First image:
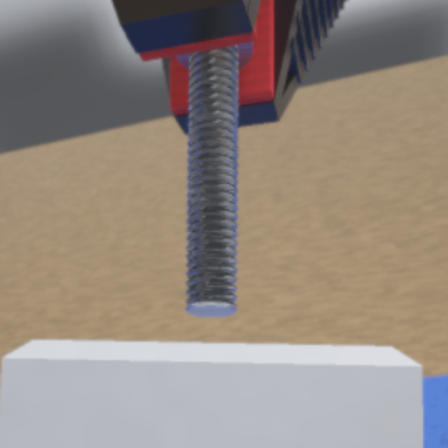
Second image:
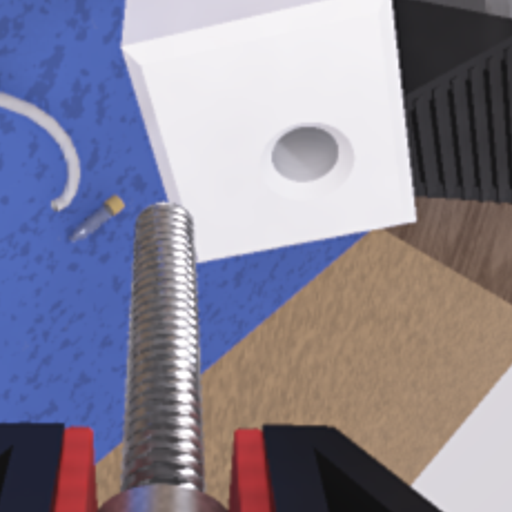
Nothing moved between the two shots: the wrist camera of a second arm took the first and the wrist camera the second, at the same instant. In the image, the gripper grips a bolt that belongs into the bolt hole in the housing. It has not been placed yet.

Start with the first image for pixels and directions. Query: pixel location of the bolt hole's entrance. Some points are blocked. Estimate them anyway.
(184, 362)

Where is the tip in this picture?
(211, 311)

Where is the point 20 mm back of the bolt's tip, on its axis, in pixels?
(213, 143)

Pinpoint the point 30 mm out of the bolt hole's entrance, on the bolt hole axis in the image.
(193, 40)

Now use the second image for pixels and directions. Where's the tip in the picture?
(164, 224)

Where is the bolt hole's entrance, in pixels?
(307, 162)

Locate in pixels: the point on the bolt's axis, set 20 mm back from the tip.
(163, 387)

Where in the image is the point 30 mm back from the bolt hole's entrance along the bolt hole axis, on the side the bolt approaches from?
(366, 387)

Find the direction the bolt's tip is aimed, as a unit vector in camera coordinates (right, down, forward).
[0.01, -0.54, 0.84]

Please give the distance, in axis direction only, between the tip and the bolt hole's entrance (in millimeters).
8.2 mm

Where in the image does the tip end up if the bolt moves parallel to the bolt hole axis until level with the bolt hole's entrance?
(164, 176)

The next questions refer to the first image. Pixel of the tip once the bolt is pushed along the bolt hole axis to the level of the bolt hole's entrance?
(209, 383)

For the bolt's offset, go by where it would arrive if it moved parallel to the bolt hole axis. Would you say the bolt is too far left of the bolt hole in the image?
No

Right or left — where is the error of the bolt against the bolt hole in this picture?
Right

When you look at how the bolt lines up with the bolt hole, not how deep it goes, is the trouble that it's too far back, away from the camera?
Yes

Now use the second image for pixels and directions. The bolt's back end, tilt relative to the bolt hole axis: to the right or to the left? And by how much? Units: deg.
0 deg

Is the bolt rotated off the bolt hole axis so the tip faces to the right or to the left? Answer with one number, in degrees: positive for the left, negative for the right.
0

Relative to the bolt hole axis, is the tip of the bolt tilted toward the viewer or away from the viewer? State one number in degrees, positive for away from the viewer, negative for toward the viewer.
-1

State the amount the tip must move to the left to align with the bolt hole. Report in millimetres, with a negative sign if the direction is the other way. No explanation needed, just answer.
-15.1

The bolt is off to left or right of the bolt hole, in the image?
Left
